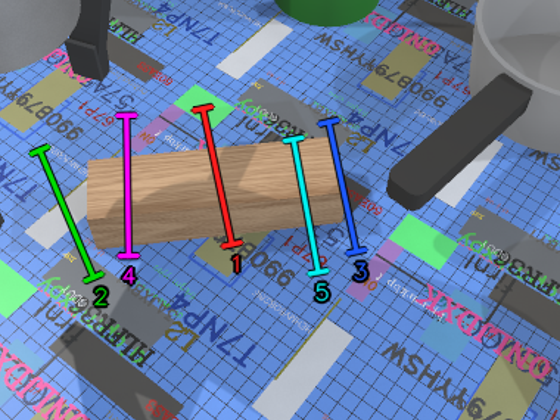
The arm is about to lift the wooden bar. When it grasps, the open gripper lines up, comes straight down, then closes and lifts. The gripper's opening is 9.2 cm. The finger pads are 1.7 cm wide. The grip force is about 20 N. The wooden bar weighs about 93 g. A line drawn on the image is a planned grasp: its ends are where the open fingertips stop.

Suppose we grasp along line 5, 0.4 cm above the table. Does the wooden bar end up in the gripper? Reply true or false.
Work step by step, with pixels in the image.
Open fingertips: [293, 139] and [318, 272]
Way in: clear.
The fingers overlap it by 2.6 cm from their tips.
Width at the pads: 3.9 cm
Once gripped, the pads press on it head-on.
Weight: about 93 g
Center of mass: [217, 192], 4.9 cm horizontally from the middle of where it's gripped
The pads can hold that.
Answer: true
